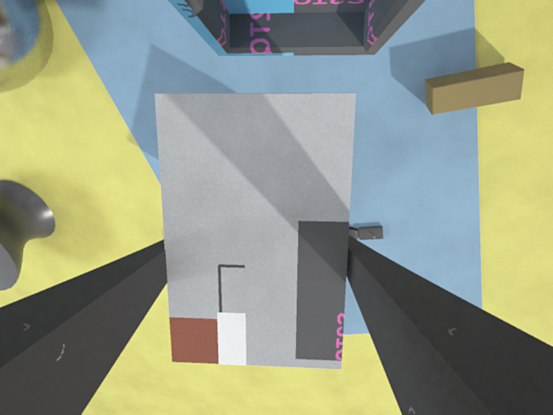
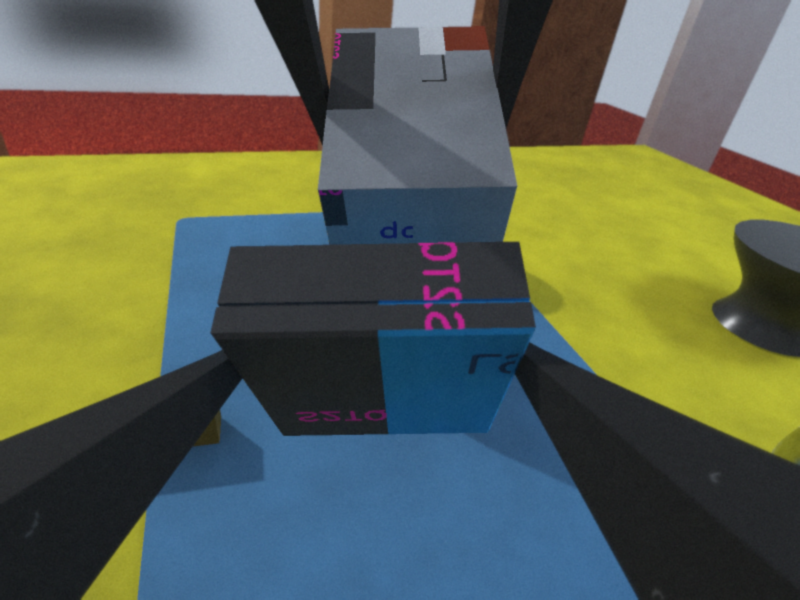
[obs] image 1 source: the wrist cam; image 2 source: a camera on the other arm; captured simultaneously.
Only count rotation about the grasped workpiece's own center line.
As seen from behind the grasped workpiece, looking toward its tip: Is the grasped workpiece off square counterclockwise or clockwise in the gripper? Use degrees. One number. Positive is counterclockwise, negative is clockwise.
2.7

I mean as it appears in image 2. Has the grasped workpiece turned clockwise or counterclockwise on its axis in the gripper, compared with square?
clockwise

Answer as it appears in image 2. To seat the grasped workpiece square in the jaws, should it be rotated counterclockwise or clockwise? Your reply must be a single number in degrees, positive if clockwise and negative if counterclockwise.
-2.7

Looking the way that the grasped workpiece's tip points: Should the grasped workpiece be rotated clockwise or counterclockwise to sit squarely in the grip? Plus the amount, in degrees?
clockwise, 2.7 degrees
